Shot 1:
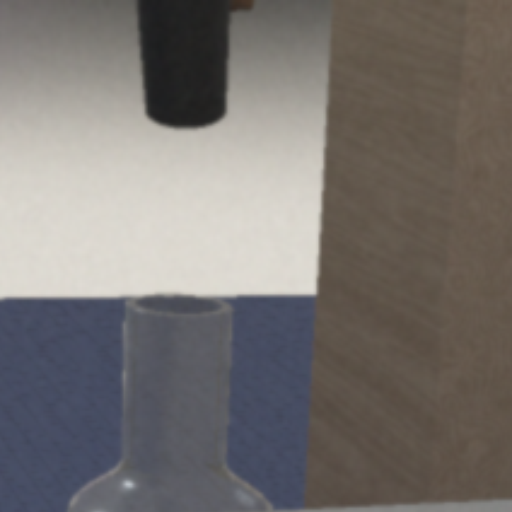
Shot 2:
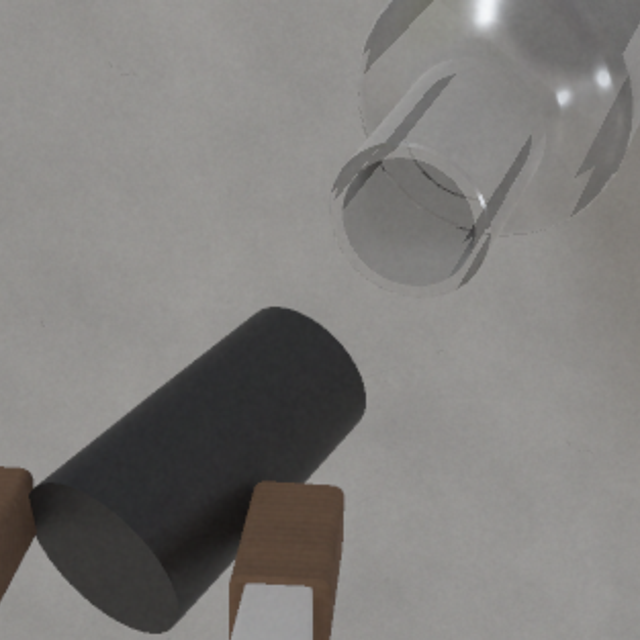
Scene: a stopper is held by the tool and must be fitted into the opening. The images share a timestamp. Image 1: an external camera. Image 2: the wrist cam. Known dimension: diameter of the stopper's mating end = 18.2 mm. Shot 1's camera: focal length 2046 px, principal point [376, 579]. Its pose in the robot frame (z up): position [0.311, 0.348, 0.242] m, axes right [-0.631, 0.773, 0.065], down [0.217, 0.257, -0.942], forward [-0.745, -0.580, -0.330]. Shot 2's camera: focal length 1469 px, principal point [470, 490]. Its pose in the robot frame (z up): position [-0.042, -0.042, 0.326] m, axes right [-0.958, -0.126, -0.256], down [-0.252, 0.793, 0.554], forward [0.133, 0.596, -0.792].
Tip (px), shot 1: [185, 110]
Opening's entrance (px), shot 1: [179, 304]
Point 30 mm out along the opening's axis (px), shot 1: [184, 161]
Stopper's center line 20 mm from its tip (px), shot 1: [183, 18]
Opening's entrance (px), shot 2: [408, 223]
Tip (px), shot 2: [305, 370]
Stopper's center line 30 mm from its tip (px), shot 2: [126, 537]
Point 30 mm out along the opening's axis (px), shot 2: [334, 327]
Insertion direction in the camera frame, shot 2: [0.26, -0.55, 0.79]
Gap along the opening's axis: 40.3 mm
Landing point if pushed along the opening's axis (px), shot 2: [408, 223]
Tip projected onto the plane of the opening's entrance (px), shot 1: [179, 304]
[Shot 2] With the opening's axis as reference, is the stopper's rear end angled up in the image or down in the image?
Down
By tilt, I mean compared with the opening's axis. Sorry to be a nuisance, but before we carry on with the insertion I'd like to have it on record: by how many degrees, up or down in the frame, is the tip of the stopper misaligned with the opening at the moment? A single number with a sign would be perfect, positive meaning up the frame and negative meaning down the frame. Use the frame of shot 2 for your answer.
+9°
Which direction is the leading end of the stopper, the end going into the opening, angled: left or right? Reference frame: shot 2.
right
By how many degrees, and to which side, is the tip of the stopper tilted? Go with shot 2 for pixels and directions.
17° to the right
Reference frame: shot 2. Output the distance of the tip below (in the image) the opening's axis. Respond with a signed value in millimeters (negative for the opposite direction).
0.0
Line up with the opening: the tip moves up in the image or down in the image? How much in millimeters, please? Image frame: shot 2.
0.0 mm
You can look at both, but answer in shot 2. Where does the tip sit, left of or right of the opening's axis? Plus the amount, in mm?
Right, 0.1 mm
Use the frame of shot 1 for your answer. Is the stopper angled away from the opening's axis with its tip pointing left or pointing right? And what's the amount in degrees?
Right, 3 degrees
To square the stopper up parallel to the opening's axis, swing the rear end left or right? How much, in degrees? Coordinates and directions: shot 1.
Right, 3 degrees
